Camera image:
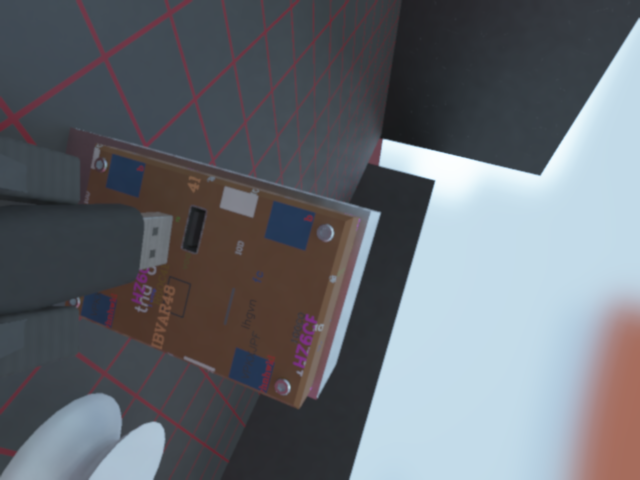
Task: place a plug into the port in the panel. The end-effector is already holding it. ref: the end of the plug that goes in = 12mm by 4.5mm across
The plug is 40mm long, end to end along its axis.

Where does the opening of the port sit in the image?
(194, 229)

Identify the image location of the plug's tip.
(162, 237)

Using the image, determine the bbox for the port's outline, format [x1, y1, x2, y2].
[181, 205, 206, 253]

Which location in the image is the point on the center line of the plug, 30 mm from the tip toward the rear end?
(41, 255)

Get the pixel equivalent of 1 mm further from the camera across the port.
3.2

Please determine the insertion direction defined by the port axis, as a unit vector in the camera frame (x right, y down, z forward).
[0.25, -0.06, 0.97]

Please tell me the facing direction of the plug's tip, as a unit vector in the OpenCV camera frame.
[0.28, -0.11, 0.95]

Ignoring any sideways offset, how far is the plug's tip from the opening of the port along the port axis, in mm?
12 mm

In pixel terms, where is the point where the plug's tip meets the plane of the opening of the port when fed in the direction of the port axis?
(191, 235)

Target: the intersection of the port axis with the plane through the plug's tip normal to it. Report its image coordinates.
(165, 231)

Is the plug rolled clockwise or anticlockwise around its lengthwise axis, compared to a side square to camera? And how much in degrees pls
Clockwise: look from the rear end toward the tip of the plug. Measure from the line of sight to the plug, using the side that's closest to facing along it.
clockwise, 21 degrees

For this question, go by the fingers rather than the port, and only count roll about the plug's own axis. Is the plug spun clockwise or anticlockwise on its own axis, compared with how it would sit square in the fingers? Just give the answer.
clockwise

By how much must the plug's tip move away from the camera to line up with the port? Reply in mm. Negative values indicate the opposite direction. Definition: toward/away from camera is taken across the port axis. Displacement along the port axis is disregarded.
-1

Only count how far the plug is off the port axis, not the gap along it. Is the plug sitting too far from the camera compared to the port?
Yes

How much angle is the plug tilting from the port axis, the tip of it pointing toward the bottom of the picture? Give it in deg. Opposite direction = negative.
-3

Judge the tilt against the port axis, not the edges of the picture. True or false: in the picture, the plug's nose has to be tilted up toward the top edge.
False

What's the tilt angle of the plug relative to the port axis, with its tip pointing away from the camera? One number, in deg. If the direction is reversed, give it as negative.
-2

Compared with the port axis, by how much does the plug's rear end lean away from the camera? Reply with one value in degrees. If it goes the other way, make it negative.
2

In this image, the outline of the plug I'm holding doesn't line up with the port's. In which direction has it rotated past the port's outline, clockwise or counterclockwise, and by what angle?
Counterclockwise, 3°.
